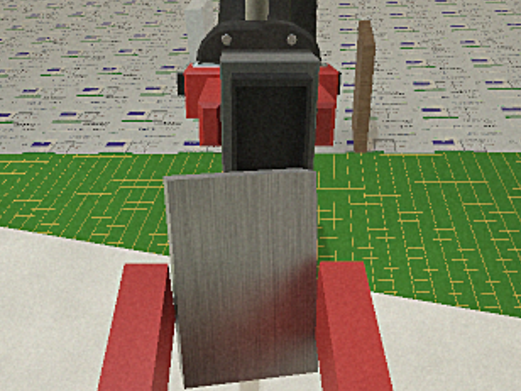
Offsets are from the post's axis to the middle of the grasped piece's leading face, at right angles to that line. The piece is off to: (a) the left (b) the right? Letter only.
a
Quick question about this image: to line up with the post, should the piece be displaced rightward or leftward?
It should be displaced rightward.
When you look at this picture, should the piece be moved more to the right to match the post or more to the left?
right
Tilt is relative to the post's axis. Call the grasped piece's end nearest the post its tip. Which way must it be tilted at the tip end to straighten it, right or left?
right
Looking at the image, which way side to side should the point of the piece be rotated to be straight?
Right
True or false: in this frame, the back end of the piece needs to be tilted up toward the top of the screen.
False
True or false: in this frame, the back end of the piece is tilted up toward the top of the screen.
True
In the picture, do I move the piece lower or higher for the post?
Move it higher in the picture.
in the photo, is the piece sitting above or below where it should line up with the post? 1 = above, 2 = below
2
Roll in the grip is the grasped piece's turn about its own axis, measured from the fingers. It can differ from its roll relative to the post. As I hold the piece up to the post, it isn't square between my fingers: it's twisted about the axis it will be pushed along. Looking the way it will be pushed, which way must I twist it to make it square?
Clockwise
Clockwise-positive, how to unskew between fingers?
+2°
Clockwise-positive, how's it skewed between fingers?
-2°
